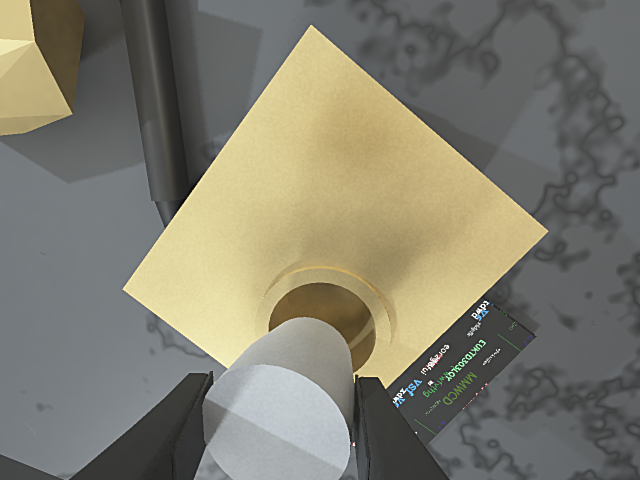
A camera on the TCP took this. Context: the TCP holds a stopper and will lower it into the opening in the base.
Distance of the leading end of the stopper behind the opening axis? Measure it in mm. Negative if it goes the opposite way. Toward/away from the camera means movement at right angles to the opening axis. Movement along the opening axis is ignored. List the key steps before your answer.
Leading end at (308, 357), opening at (321, 333)
Gap along the axis ≈ 4.6 mm
Pushed straight in, it lands at (310, 348)
Its miss has a component of 16.9 px away from the viewer
Scale that way ≈ 3.29 px/mm
Offset = 16.9 / 3.29 = 5.1 mm
=> 5.1
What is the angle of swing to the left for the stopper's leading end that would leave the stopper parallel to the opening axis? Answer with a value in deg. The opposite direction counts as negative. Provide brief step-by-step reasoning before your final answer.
Leading end at (308, 357)
20 mm back along its center line: (286, 404)
If it were straight, that would be at (297, 406)
The difference has a component of 11.1 px to the left
At about 4.62 px/mm, that's 11.1 / 4.62 = 2.4 mm
Its back end leans asin(2.4 / 20) = 7° that way, so its leading end points to the right
=> 7
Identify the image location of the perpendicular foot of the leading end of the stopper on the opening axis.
(320, 341)
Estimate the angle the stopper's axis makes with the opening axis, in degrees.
7
